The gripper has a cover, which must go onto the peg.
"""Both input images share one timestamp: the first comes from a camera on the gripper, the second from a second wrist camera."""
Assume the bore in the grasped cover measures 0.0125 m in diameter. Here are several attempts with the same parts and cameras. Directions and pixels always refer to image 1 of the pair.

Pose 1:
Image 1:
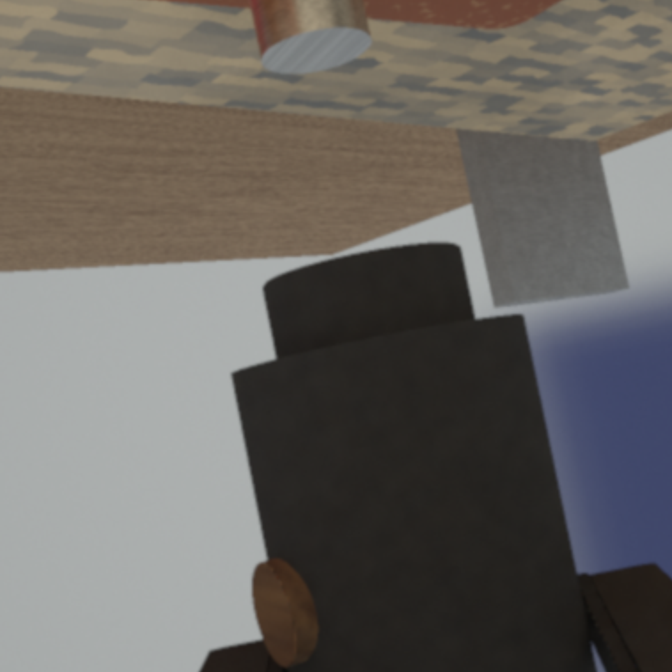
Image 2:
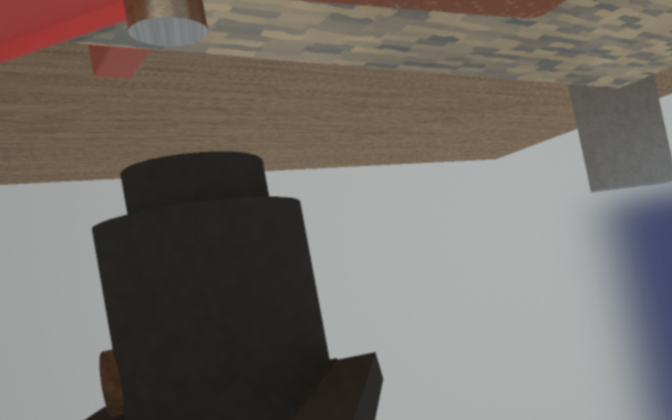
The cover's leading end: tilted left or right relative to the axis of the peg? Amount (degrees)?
0°
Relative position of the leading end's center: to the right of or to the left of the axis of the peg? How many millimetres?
0 mm
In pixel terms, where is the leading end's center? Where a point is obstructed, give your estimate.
[361, 266]
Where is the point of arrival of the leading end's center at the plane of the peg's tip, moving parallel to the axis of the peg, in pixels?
[316, 51]
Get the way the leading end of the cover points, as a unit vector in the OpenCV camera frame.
[-0.20, -0.98, 0.04]

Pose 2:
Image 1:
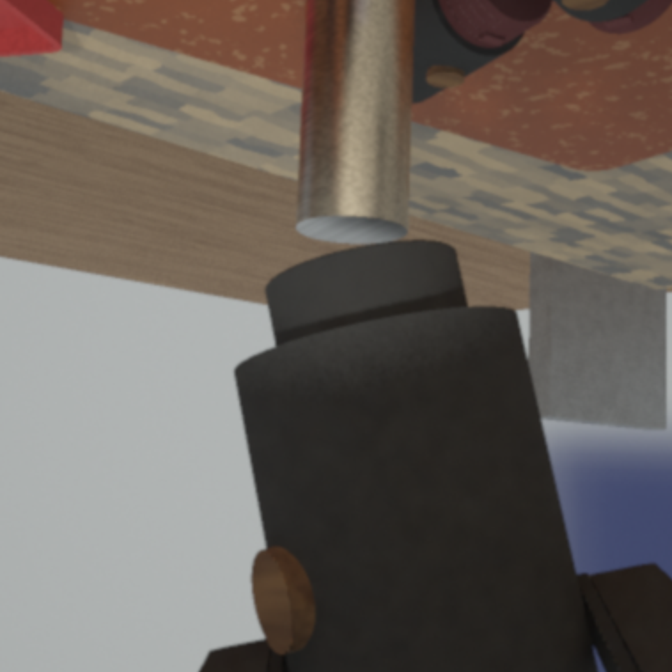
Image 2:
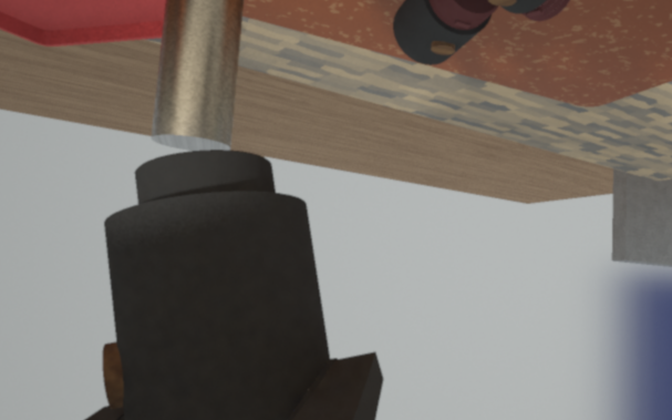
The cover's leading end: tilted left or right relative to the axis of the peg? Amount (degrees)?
left, 13°
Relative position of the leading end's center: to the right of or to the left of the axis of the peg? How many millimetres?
right, 1 mm
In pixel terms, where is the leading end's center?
[360, 270]
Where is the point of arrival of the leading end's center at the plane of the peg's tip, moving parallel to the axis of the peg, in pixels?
[361, 238]
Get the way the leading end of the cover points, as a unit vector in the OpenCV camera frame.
[-0.20, -0.97, 0.14]

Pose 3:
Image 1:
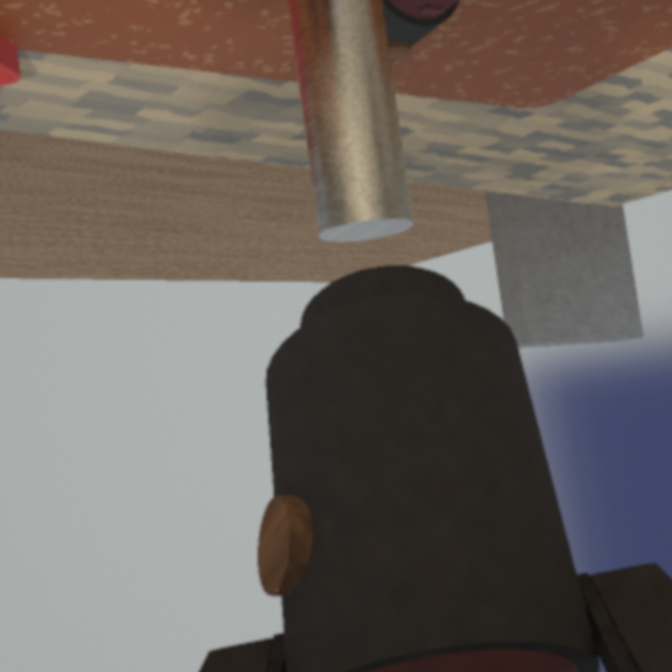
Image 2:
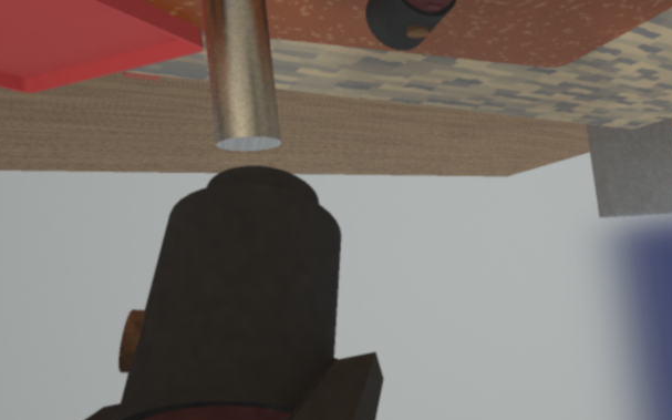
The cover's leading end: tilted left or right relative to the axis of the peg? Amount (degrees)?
left, 1°
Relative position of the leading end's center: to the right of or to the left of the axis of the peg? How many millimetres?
right, 1 mm
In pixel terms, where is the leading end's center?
[383, 318]
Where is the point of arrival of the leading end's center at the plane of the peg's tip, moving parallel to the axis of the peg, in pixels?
[371, 233]
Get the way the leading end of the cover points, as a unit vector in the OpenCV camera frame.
[-0.12, -0.82, 0.56]

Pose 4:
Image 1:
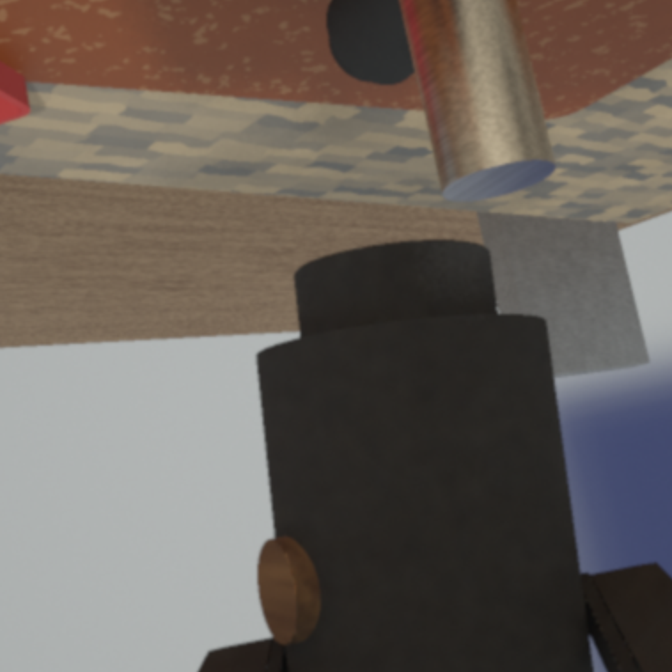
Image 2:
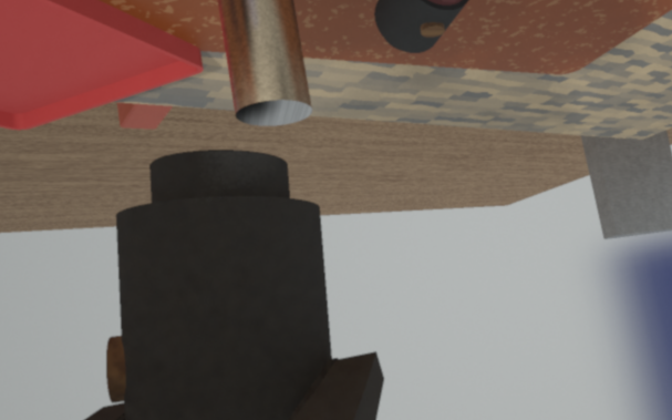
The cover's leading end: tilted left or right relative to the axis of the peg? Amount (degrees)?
right, 5°
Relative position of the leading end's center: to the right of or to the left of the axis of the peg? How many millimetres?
left, 13 mm
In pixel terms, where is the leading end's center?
[391, 263]
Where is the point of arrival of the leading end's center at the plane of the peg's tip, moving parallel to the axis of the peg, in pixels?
[381, 218]
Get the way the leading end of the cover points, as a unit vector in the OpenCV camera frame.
[-0.11, -0.99, 0.10]

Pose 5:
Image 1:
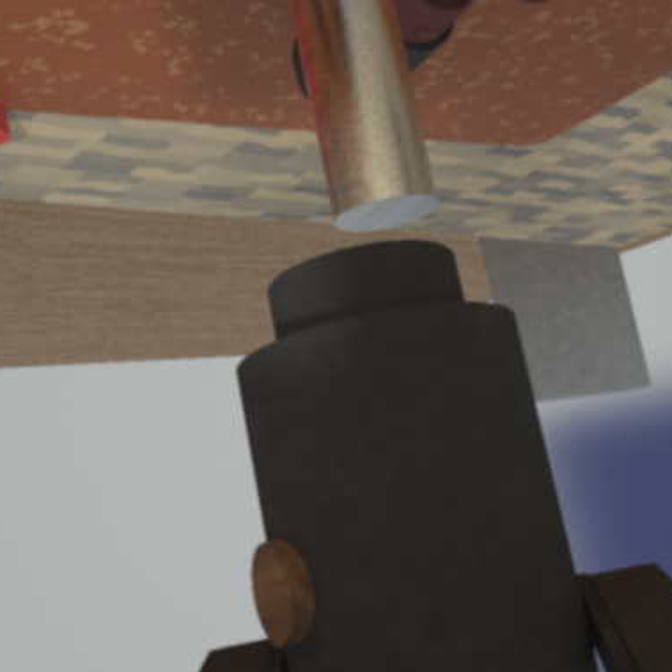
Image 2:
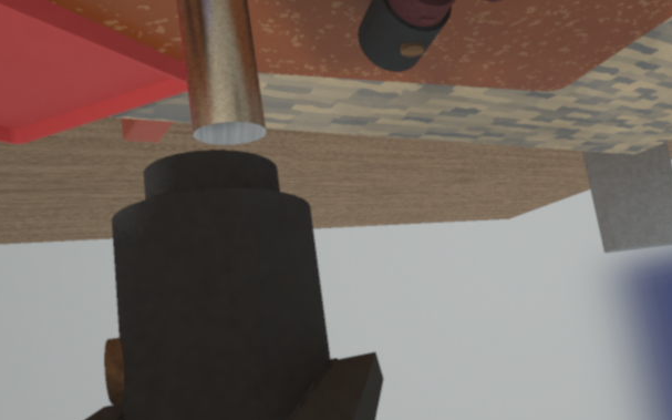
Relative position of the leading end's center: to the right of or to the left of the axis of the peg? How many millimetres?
left, 4 mm
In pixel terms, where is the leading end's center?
[360, 274]
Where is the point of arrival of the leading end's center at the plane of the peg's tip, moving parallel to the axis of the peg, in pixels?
[350, 222]
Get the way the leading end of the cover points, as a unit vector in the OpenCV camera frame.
[-0.20, -0.96, 0.20]
